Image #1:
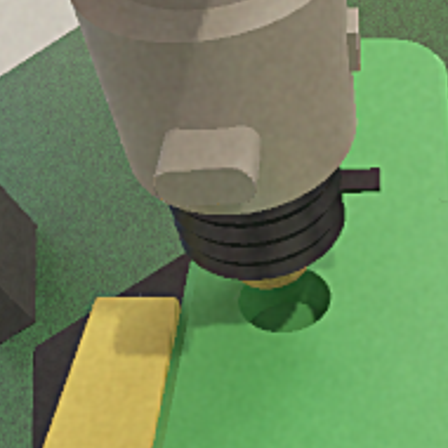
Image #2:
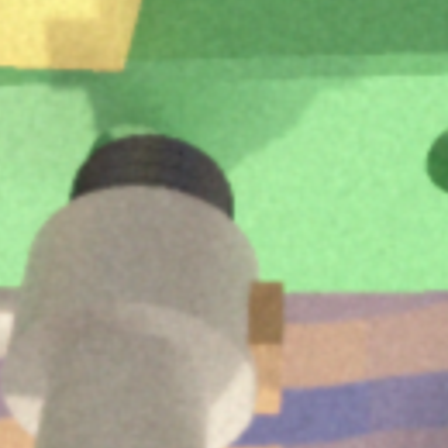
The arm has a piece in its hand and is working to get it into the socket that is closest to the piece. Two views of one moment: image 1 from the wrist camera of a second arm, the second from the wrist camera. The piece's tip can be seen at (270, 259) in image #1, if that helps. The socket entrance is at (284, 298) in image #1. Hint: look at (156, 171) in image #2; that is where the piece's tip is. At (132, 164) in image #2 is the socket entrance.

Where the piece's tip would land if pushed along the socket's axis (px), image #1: (273, 280)
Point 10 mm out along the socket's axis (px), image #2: (128, 223)
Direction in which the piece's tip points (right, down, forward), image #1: [0.05, 0.61, 0.79]
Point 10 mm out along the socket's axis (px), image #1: (276, 230)
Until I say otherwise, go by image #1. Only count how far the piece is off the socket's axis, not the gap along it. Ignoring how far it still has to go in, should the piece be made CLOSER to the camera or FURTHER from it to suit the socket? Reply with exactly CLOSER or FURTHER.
CLOSER
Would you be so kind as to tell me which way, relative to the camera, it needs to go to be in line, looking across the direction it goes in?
Toward the camera
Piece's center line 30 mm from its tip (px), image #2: (132, 361)
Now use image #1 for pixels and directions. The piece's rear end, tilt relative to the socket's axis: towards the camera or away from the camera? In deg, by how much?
Towards, 2°
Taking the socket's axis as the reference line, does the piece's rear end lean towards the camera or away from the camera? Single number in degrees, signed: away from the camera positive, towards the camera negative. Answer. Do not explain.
-2
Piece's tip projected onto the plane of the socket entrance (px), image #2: (157, 153)
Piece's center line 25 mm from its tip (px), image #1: (227, 60)
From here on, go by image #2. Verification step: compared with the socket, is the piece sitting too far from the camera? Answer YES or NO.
NO
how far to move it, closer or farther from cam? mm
farther, 2 mm
